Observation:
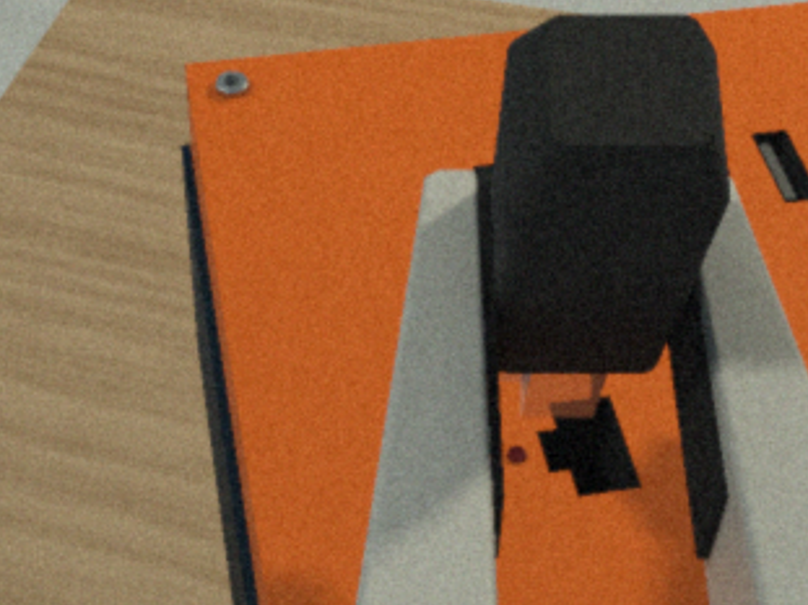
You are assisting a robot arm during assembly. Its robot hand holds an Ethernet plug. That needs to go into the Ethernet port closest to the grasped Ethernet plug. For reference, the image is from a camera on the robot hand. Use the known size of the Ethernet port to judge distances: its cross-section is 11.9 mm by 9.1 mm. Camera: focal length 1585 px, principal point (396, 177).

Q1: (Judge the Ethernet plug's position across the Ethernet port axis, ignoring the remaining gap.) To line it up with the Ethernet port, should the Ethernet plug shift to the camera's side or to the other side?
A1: the other side

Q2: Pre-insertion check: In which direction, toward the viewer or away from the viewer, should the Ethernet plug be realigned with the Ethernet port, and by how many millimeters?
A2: Away from the viewer, 5 mm

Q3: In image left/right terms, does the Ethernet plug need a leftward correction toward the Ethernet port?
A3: No

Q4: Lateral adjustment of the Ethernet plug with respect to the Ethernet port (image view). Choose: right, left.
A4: Right

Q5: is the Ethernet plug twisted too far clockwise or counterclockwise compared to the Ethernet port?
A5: clockwise

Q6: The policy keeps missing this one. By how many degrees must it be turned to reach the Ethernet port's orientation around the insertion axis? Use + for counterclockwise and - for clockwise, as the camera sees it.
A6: 11°

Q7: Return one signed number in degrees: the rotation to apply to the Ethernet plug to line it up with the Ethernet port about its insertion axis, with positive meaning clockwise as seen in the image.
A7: -11

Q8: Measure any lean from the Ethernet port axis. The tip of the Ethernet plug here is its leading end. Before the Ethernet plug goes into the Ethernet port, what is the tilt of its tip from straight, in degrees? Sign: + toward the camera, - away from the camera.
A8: -18°
